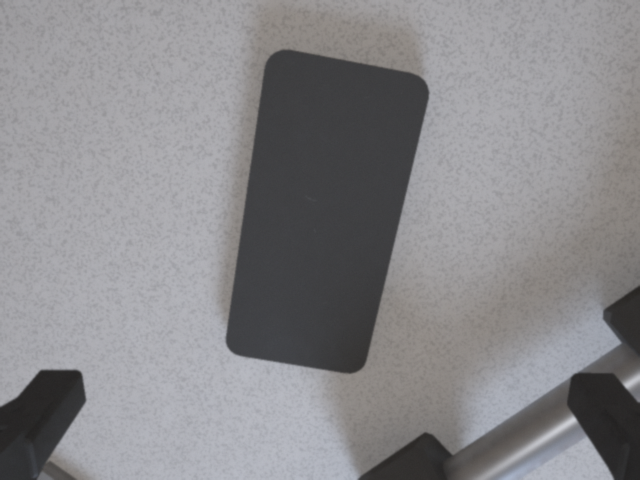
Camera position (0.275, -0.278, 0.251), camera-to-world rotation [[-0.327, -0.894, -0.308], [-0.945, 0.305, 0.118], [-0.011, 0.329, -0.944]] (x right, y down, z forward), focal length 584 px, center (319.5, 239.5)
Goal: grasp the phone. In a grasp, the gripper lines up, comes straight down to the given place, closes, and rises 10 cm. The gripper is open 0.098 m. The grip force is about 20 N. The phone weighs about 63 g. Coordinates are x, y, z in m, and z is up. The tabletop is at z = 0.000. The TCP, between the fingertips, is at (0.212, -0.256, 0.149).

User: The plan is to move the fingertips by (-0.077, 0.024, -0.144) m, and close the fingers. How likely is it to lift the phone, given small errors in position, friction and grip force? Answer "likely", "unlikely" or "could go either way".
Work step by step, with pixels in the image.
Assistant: Open fingertips: (228, 361) and (432, 362)
Their height above the table: 0.005 m
Way in: clear.
The fingers overlap it by 0.003 m from their tips.
They only catch its edge, so the first finger pushes it aside.
Answer: unlikely
